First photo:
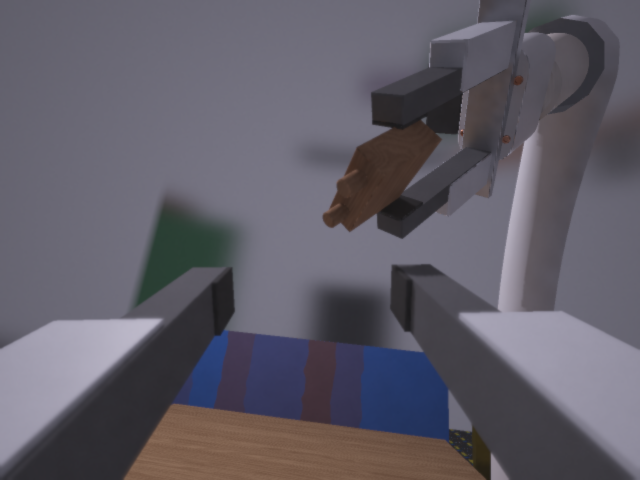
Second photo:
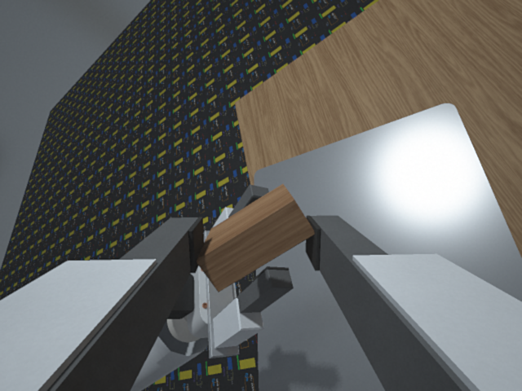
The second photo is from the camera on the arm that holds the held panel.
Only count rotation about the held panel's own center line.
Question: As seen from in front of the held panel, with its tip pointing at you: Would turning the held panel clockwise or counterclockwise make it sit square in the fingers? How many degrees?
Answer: 32.0 degrees counterclockwise
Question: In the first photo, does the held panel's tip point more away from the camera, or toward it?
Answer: toward
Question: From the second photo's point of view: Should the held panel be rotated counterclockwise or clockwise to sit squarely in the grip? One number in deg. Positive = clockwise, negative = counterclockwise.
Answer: 32.0
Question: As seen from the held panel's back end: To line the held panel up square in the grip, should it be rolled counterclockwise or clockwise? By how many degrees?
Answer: 32.0 degrees clockwise
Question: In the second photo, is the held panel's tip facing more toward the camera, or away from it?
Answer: away
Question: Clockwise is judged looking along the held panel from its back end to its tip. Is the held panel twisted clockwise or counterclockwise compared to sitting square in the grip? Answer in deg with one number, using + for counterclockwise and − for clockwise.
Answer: 32.0
